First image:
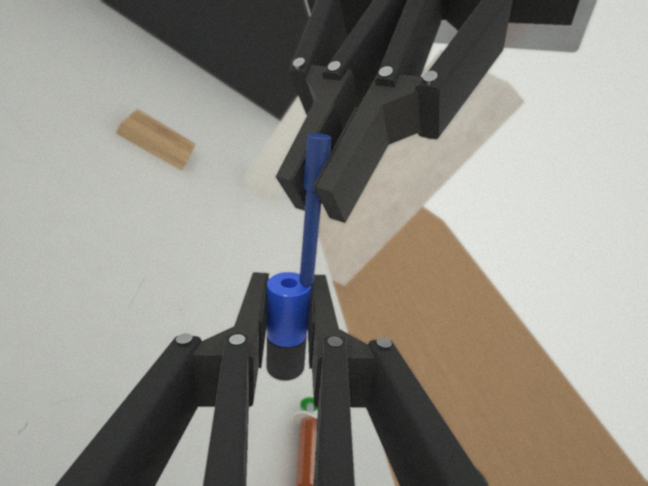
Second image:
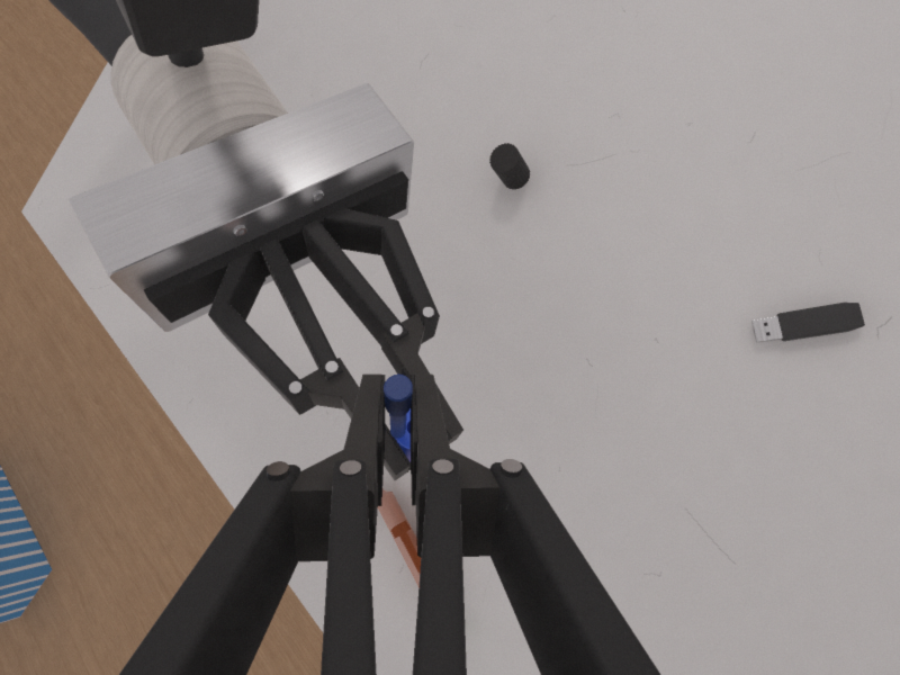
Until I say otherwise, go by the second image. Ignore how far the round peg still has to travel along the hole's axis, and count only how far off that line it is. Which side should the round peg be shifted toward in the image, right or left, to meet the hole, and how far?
Right, 6.4 mm

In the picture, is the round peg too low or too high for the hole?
It's too low in the picture.

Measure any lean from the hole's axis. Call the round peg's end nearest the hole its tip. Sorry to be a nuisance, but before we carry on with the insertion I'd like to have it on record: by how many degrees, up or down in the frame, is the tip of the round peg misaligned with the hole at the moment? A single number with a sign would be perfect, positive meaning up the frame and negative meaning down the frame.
+2°

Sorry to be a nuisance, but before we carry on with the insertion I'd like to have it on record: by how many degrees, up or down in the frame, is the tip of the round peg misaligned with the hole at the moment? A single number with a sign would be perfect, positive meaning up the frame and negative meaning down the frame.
+2°
